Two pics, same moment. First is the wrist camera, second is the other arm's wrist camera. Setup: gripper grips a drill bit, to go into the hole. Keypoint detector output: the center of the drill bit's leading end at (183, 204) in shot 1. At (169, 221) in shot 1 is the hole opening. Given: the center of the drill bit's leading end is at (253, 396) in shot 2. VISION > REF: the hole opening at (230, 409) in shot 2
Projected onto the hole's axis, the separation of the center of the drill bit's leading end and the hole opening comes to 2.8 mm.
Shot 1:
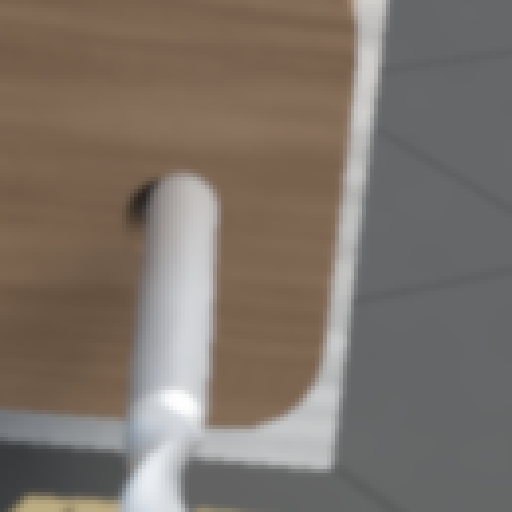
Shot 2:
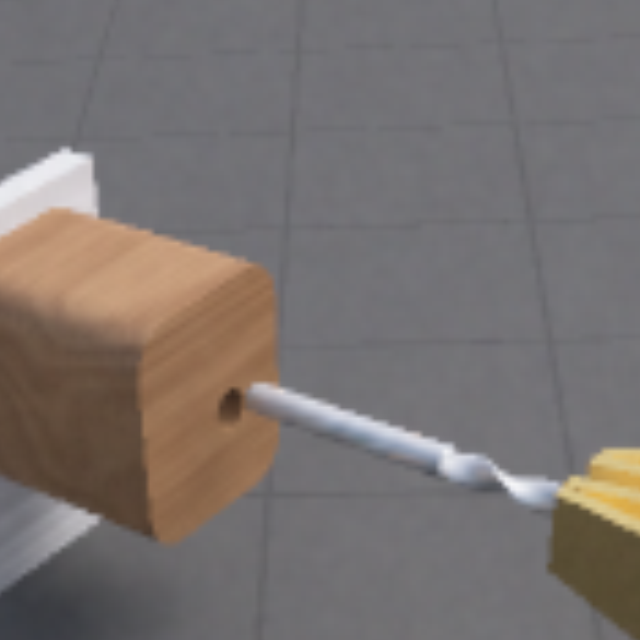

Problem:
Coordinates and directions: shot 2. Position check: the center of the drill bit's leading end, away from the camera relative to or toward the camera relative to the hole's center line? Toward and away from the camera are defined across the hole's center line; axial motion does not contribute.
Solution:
toward
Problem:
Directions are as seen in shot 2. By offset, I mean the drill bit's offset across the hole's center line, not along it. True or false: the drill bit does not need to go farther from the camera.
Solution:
False
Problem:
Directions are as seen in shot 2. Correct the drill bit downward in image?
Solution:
Yes
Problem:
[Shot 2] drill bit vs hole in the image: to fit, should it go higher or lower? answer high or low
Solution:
low
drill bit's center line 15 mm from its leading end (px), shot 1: (172, 333)
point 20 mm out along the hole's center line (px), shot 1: (153, 396)
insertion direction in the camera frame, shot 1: [-0.03, -0.57, 0.82]
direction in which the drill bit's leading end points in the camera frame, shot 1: [-0.03, -0.57, 0.82]
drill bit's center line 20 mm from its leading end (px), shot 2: (410, 450)
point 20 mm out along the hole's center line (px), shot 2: (383, 463)
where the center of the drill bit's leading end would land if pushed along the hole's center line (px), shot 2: (232, 389)
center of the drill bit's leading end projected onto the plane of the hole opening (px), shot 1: (184, 183)
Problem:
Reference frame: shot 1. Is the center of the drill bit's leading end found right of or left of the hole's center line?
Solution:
right
